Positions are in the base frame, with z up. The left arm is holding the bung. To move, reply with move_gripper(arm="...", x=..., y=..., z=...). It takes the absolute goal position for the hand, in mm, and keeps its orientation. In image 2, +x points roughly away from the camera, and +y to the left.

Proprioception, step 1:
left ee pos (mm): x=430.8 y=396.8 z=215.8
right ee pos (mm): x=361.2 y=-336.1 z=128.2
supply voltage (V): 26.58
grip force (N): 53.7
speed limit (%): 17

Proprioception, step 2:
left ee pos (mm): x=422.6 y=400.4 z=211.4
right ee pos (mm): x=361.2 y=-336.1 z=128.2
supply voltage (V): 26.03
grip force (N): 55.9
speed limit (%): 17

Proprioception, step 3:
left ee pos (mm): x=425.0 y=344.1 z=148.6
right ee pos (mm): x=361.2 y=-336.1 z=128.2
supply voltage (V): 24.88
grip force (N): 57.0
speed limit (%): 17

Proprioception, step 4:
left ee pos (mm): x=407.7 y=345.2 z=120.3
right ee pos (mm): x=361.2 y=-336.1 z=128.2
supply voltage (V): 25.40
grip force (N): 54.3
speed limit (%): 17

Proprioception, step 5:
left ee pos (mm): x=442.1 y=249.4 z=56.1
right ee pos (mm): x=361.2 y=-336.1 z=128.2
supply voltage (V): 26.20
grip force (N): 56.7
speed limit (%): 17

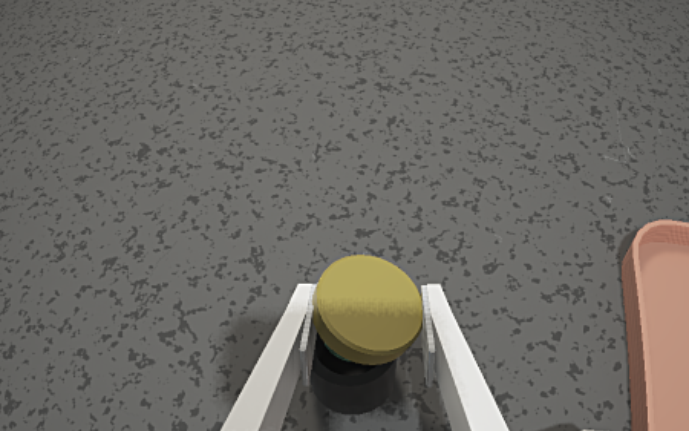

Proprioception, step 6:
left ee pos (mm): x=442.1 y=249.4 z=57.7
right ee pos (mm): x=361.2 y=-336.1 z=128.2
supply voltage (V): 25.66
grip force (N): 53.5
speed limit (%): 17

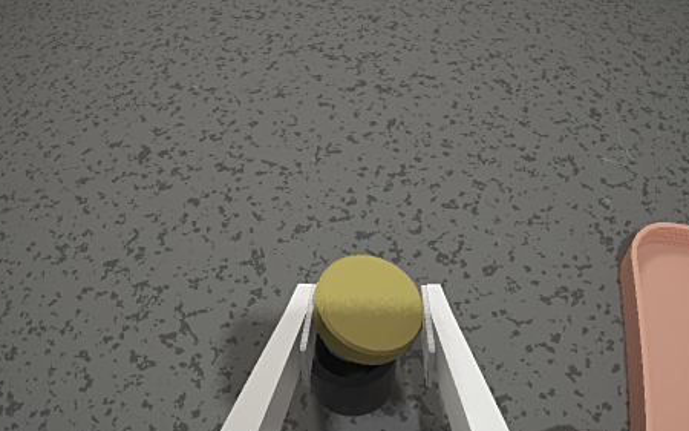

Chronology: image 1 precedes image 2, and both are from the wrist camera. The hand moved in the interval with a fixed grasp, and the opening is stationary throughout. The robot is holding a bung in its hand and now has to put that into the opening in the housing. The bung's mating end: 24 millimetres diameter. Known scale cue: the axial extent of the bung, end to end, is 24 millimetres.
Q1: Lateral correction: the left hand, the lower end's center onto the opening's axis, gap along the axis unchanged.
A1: move_gripper(arm="left", x=442.1, y=249.2, z=57.7)
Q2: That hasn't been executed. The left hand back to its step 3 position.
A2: move_gripper(arm="left", x=425.0, y=344.1, z=148.6)
